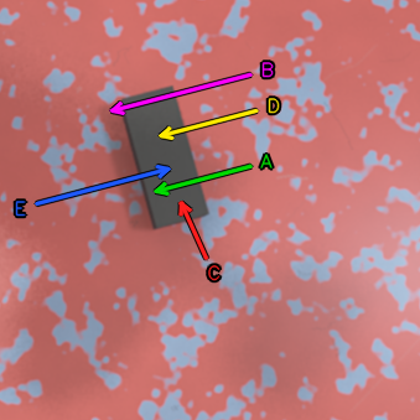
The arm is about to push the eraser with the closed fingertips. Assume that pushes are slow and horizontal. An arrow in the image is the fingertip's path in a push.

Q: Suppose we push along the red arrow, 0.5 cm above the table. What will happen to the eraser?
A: It slides along with almost no turn.

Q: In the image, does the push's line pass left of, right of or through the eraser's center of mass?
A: Through it

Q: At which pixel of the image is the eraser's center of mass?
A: (163, 159)

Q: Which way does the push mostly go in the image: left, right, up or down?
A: up
